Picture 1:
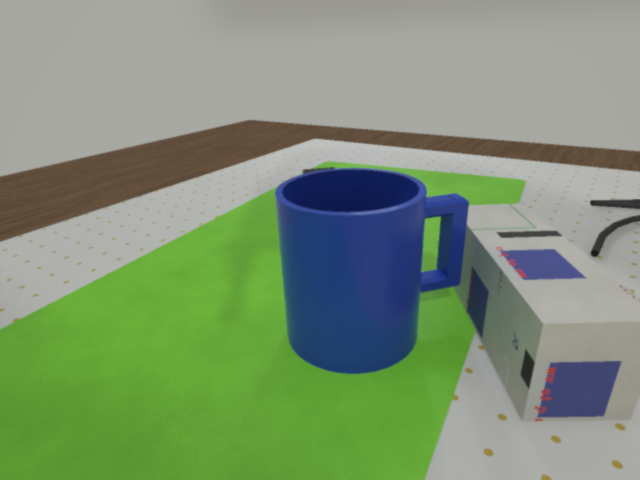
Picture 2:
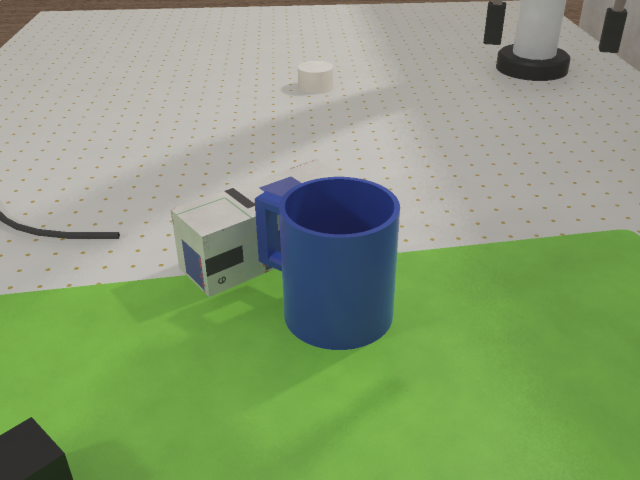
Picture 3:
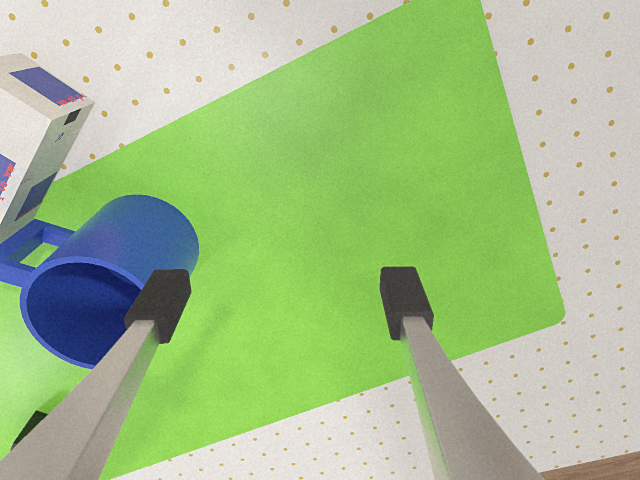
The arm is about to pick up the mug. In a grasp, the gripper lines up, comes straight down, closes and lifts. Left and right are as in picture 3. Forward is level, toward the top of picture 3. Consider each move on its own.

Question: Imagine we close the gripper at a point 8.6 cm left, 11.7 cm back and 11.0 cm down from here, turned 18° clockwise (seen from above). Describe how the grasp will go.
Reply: A finger hits the mug on the way in.

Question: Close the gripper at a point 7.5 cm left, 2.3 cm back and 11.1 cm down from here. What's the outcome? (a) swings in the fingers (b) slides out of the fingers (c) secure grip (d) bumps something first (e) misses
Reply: e

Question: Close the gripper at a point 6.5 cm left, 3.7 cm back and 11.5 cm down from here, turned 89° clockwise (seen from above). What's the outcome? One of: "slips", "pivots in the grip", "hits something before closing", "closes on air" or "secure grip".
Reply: closes on air

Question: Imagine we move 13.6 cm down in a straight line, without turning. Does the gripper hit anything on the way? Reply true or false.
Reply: false

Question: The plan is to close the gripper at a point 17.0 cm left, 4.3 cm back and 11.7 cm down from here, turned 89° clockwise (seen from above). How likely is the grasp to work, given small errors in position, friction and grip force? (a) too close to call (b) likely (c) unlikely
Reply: a
